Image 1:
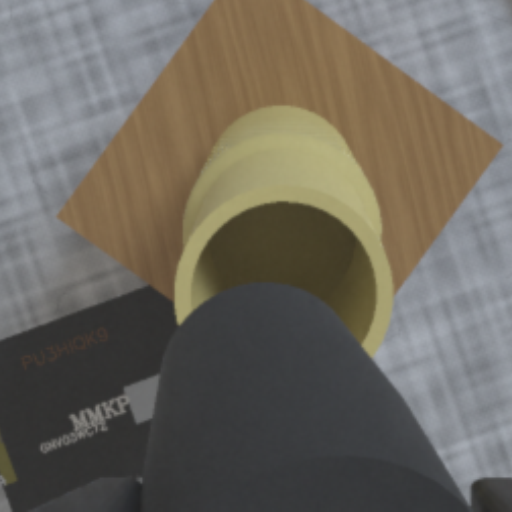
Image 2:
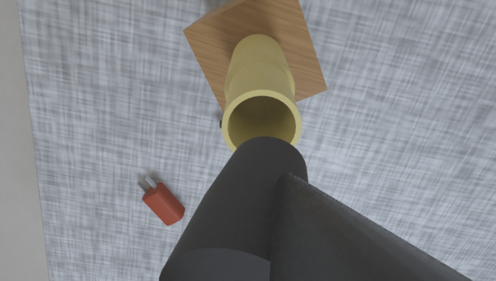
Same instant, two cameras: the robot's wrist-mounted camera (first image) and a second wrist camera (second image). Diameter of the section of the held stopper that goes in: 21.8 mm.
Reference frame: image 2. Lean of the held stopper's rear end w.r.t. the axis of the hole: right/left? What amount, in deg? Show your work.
Tip at (268, 170)
30 mm back along its center line: (241, 276)
If it were straight, that would be at (276, 274)
The difference has a component of 35.4 px left
At about 6.41 px/mm, that's 35.4 / 6.41 = 5.5 mm
Its rear end leans asin(5.5 / 30) = 11° that way, so its tip points right
Answer: left, 11°
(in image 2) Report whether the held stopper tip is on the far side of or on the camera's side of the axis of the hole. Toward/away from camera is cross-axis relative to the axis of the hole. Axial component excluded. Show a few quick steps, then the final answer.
Image 2: tip at (268, 170), hole at (261, 128)
Image 1: tip at (259, 377), hole at (284, 294)
Let g be the gap along the axis, d the offset away from image 2's camera, and s the offset to the right in image 2
s ≈ 1.0 mm
In image 2 it looks 10.0 mm out along the axis: 0.42 g + 0.91 d - 0.01 s = 10.0
In image 1 it looks 7.4 mm out along the axis: 0.24 g - 0.54 d - 0.81 s = 7.4
Solving: g = 28.9 mm, d = -2.3 mm
Answer: camera's side
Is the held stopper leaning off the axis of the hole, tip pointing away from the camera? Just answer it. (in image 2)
no
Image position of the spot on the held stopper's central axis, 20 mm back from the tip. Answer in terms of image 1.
(290, 498)
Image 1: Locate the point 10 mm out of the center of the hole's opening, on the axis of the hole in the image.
(284, 317)
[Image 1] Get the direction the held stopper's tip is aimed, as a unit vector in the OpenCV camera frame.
[-0.16, -0.13, 0.98]
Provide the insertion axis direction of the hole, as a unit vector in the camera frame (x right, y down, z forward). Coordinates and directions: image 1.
[-0.03, 0.00, 1.00]
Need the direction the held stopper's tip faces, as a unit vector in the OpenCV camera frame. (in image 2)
[0.20, -0.48, 0.85]
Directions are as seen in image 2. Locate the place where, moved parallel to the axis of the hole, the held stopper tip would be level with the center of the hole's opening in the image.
(264, 121)
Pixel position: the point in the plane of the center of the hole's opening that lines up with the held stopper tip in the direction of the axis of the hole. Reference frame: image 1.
(263, 298)
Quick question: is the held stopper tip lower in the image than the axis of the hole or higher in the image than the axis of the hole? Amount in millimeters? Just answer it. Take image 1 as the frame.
lower, 0.5 mm
